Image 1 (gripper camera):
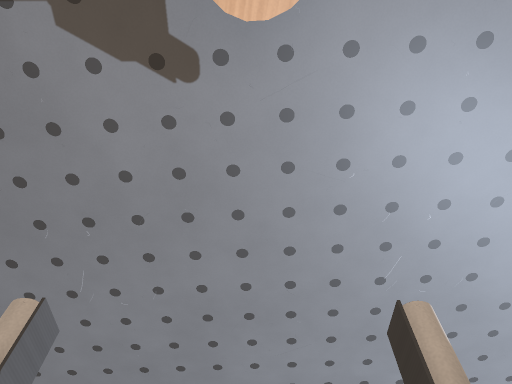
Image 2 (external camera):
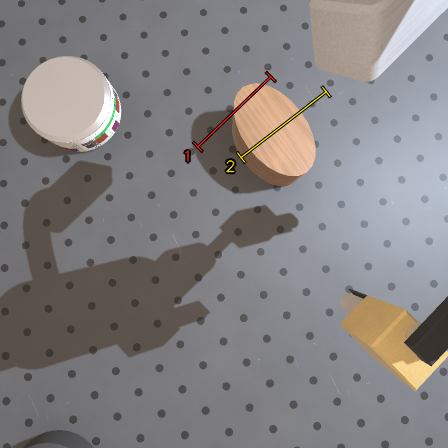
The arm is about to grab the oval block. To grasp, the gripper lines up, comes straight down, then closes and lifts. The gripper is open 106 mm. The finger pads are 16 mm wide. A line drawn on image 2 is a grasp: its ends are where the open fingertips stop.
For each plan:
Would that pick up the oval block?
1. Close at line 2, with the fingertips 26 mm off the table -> Yes
